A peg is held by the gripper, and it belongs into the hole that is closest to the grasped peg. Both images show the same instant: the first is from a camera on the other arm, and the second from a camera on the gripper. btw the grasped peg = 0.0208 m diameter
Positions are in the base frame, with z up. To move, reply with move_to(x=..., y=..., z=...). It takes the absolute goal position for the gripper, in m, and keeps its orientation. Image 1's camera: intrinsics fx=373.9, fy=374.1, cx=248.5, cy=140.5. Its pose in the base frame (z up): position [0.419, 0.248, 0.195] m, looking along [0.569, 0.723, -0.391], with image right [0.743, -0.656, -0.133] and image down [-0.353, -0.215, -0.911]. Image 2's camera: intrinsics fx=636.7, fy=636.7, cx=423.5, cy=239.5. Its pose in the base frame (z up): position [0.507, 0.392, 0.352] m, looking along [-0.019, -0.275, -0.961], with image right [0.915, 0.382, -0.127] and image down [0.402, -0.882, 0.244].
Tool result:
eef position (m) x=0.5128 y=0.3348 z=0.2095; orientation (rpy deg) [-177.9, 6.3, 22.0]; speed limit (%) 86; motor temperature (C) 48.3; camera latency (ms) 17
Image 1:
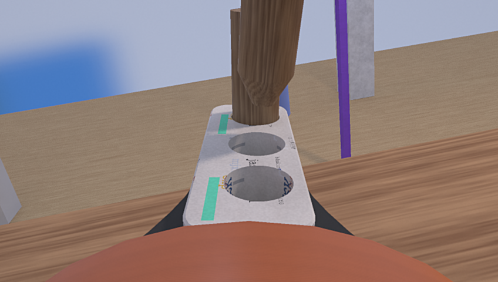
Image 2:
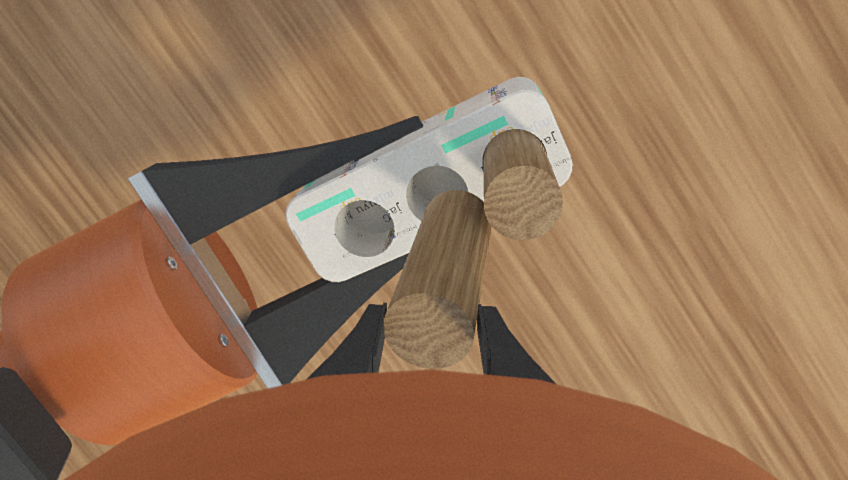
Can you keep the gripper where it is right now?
move_to(x=0.5128, y=0.3348, z=0.2095)
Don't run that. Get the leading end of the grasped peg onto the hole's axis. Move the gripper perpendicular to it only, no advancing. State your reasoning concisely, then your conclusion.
Now at x=0.5128 y=0.3348 z=0.2095
Move by x=-0.0076 y=-0.0049 z=0.0002
x: 0.5128 - 0.0076 = 0.5052
y: 0.3348 - 0.0049 = 0.3299
z: 0.2095 + 0.0002 = 0.2097
Answer: move_to(x=0.5052, y=0.3299, z=0.2097)
